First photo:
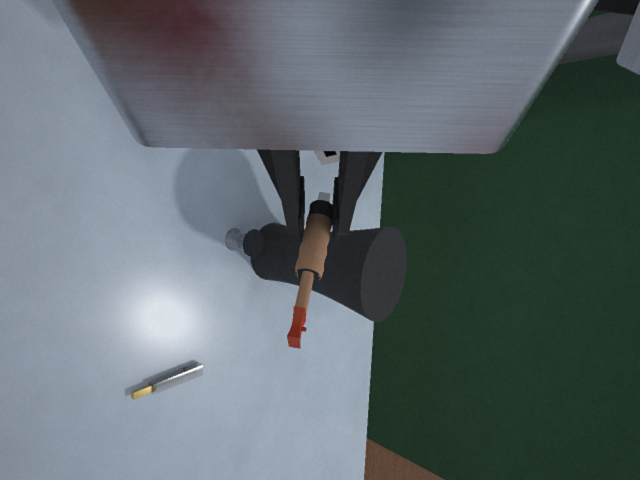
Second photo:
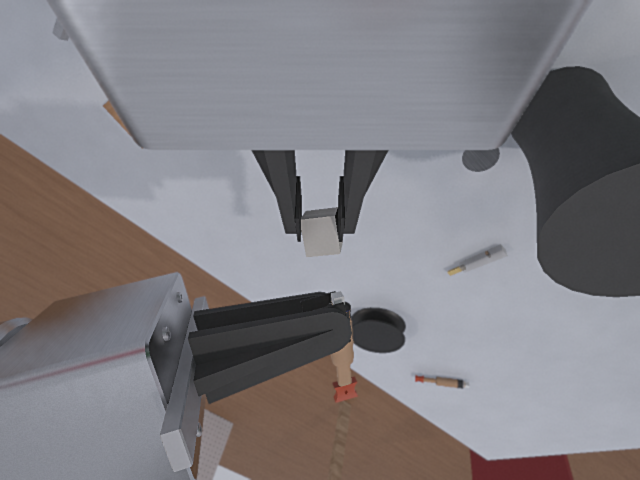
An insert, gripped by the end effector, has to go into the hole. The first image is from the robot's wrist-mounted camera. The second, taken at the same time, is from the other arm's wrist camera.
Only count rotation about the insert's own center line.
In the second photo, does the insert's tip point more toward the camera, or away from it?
Toward
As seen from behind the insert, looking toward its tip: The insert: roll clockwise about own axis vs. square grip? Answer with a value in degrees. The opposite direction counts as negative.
0
